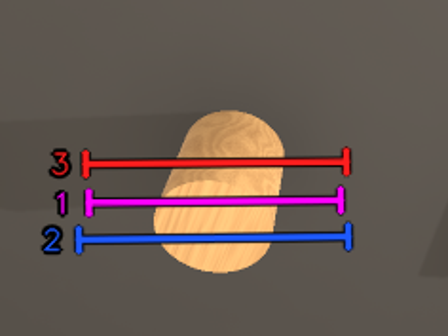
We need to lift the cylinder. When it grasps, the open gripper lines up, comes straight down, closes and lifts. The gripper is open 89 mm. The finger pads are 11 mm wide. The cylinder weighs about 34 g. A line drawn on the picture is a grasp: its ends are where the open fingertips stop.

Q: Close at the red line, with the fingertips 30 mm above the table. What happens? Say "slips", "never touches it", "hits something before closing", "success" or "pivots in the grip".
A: success
